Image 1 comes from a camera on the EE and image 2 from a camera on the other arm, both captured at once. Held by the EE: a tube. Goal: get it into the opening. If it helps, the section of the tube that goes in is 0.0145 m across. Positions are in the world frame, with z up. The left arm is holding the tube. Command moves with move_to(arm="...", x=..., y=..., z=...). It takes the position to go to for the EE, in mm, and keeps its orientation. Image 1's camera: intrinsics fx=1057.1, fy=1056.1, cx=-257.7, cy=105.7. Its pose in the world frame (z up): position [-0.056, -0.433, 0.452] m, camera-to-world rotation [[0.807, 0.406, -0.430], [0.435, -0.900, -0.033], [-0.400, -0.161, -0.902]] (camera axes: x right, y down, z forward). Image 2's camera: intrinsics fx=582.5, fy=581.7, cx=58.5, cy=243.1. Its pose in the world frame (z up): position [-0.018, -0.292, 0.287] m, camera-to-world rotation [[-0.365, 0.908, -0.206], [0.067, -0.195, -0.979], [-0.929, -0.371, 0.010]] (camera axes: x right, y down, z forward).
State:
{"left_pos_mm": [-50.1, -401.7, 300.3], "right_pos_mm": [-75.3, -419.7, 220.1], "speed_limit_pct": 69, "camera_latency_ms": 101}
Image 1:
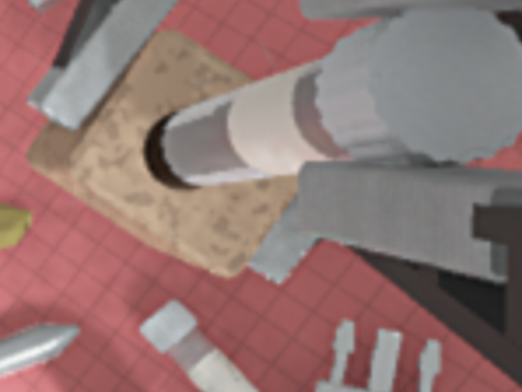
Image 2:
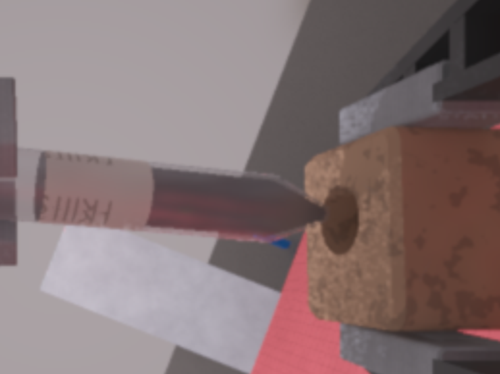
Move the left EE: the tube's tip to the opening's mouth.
move_to(arm="left", x=-49.7, y=-401.0, z=297.2)
